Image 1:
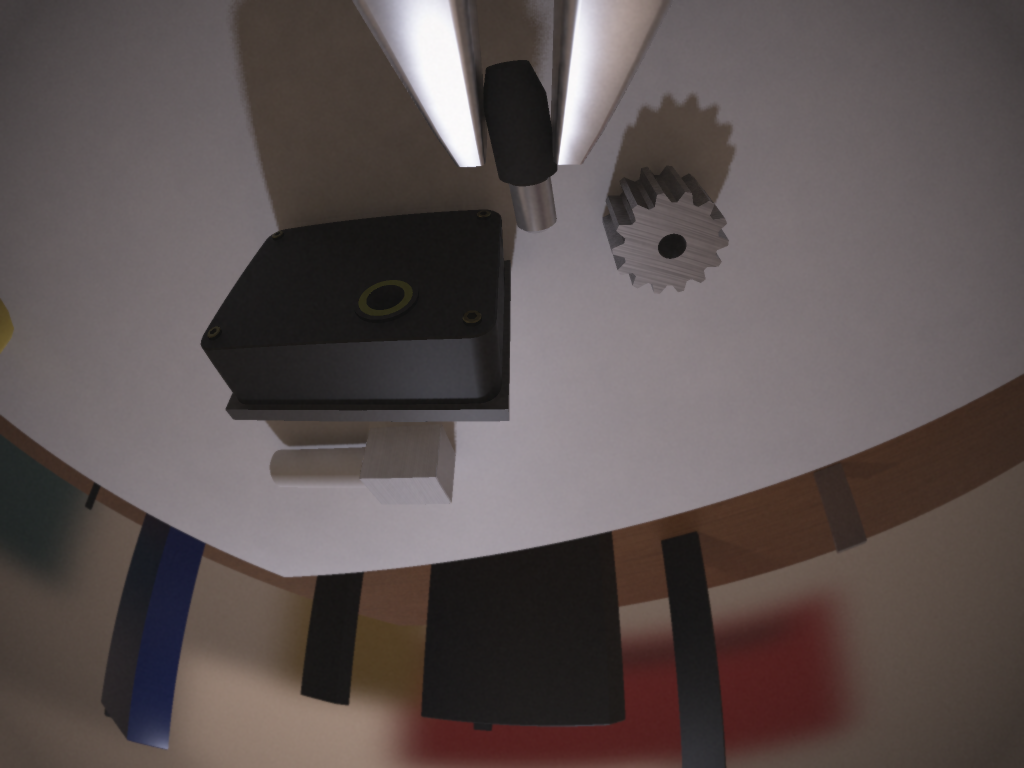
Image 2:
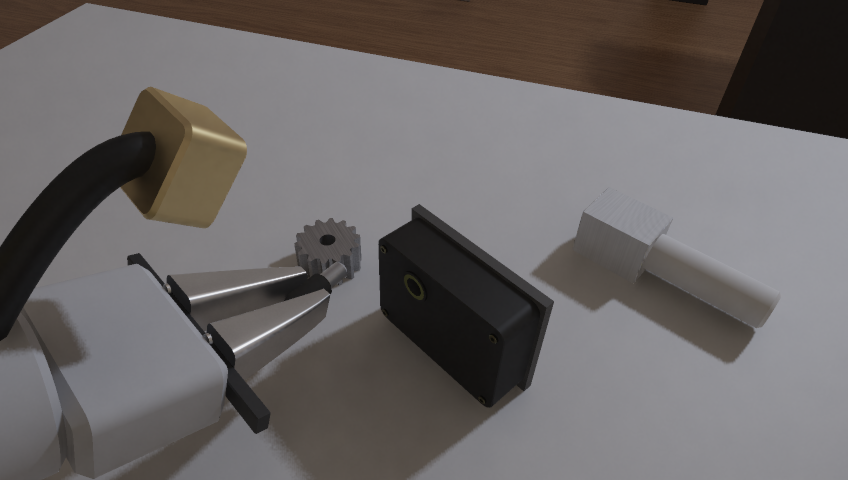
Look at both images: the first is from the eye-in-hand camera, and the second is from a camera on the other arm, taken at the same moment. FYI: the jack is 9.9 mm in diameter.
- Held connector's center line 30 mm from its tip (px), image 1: (514, 101)
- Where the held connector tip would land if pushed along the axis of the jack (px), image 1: (537, 275)
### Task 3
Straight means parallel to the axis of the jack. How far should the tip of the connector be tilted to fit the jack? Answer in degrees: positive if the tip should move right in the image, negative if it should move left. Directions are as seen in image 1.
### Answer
-8°
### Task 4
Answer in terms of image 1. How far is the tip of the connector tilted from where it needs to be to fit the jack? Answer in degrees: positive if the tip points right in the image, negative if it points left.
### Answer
+8°
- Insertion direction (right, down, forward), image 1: [0.03, 0.64, 0.77]
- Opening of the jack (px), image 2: (413, 287)
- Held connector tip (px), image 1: (537, 226)
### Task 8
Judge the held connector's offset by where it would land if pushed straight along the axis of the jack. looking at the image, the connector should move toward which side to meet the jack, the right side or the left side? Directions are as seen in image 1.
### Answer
the left side
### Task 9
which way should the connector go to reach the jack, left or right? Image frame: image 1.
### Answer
left
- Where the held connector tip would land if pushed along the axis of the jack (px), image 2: (364, 254)
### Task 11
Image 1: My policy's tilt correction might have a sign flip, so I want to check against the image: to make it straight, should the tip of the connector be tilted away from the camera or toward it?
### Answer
The tip should be tilted away from the camera.
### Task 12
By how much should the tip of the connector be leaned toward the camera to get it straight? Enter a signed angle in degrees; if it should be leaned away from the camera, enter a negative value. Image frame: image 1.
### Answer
-2°
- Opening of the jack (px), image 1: (385, 297)
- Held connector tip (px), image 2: (342, 268)
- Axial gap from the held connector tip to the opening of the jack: 14 mm
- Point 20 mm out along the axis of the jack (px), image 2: (381, 308)
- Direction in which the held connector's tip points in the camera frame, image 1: [0.18, 0.63, 0.75]
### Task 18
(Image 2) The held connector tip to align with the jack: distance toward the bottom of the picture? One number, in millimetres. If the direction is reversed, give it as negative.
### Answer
27
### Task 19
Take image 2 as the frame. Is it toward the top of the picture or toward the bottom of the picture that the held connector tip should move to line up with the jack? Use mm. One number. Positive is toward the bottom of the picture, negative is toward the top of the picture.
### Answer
27
